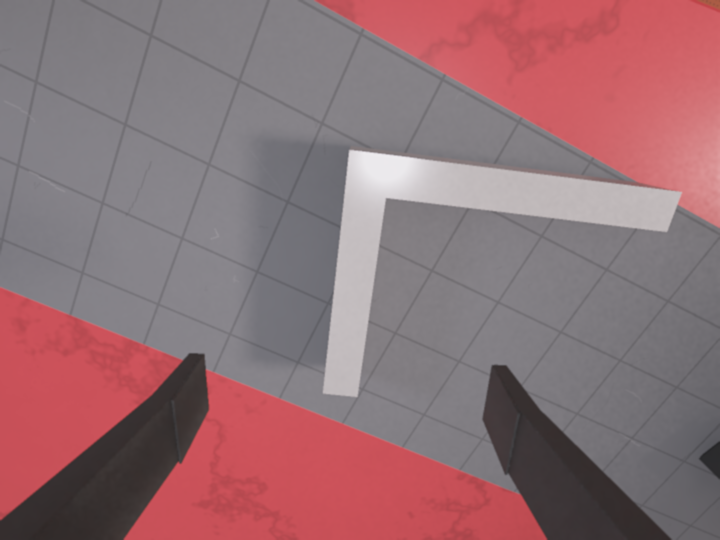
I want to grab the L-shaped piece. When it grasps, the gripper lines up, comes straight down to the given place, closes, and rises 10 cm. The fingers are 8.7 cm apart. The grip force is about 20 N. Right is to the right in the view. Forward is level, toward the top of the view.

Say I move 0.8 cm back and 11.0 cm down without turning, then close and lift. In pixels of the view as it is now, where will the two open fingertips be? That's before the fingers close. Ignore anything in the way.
[275, 278] and [429, 285]

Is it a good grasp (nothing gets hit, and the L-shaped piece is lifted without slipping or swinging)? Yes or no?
Yes

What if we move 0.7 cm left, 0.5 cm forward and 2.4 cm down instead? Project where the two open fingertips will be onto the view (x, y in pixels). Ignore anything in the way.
[208, 329] and [449, 338]

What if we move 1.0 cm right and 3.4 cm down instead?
[263, 330] and [487, 338]

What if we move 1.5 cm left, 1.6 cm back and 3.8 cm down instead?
[205, 360] and [419, 368]

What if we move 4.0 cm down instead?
[241, 322] and [458, 331]

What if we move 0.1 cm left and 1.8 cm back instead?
[212, 430] and [479, 439]

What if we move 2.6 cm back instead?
[216, 448] and [478, 457]

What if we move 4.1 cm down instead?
[242, 321] and [457, 330]

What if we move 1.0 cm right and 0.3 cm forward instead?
[239, 373] and [520, 383]
